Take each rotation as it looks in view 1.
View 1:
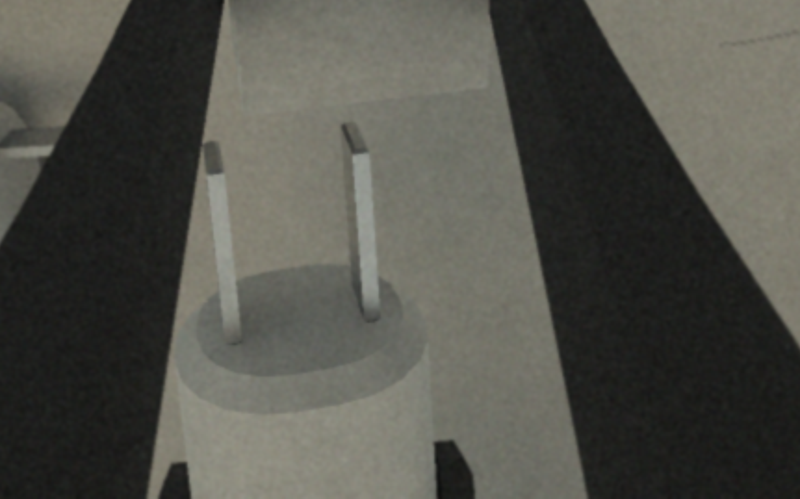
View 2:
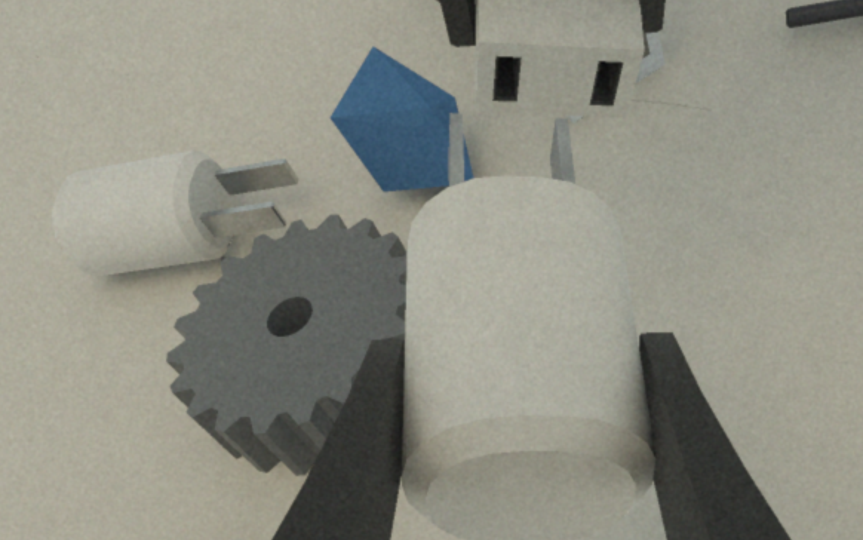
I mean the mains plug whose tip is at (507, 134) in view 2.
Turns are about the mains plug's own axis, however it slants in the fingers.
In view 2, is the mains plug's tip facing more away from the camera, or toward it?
away

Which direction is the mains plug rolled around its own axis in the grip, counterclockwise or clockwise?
counterclockwise

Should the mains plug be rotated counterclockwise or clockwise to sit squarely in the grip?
clockwise
